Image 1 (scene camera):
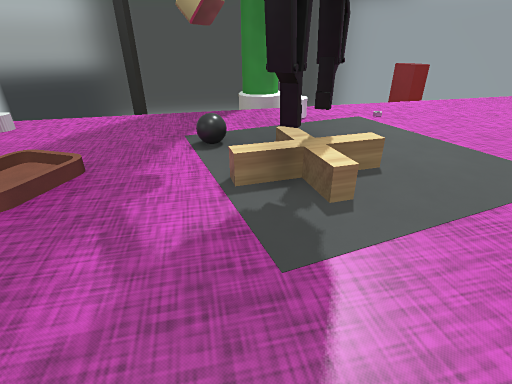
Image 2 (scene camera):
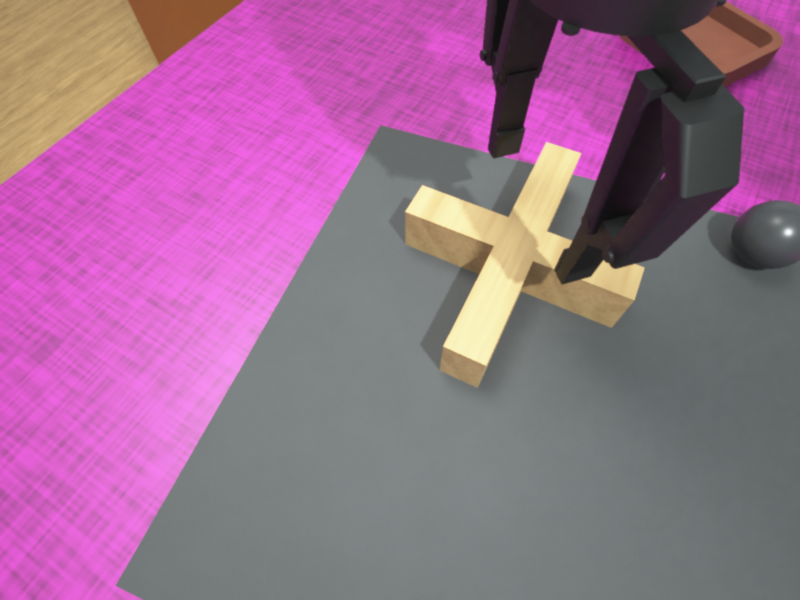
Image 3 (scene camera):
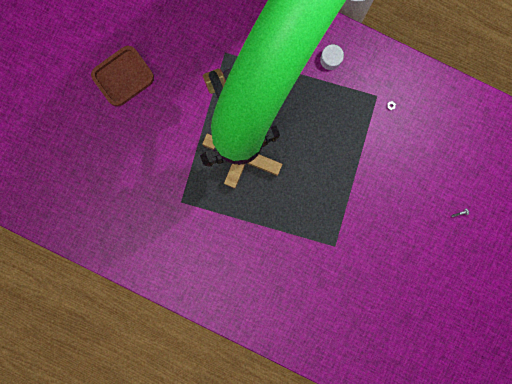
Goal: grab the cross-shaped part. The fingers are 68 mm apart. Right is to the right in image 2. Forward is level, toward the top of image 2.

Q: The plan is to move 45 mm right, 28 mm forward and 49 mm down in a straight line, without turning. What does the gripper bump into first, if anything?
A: The cross-shaped part
